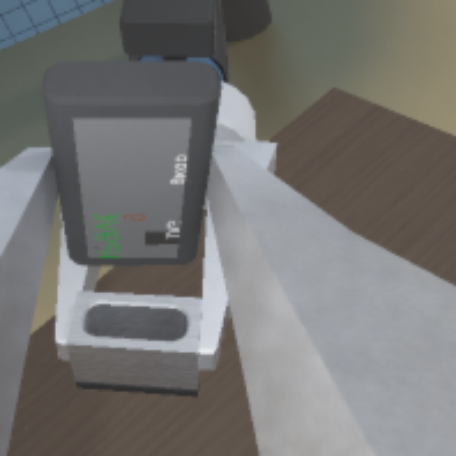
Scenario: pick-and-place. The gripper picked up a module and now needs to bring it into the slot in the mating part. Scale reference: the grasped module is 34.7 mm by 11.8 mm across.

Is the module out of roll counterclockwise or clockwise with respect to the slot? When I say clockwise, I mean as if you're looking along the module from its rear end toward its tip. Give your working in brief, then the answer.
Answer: Across its tip, its midline runs from (71, 248) to (193, 247)
Matched to the slot, that would run from (72, 242) to (193, 254)
So it's rolled about 7° counterclockwise
Answer: counterclockwise
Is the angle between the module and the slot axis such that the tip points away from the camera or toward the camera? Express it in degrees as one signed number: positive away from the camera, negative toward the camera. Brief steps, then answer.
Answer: If it were straight, the module would be seen about 40° from end-on
It's seen about 32° from end-on
Its rear end leans 40 - 32 = 8° toward the camera, so its tip points away from the camera
Answer: +8
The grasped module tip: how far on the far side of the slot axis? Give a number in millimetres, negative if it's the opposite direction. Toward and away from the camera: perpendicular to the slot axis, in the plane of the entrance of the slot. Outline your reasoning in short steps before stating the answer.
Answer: Tip at (132, 248), slot at (135, 320)
Gap along the axis ≈ 56.6 mm
Pushed straight in, it lands at (144, 358)
Its miss has a component of 38.4 px toward the camera
Scale that way ≈ 2.55 px/mm
Offset = 38.4 / 2.55 = 15.1 mm
Answer: -15.1
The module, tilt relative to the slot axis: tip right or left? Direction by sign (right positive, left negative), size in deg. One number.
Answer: -3
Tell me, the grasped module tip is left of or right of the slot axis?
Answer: right
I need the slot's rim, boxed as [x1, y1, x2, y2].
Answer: [83, 303, 187, 339]
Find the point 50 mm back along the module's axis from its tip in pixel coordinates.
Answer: (132, 121)
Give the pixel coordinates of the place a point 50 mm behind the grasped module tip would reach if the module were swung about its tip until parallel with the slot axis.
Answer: (116, 98)
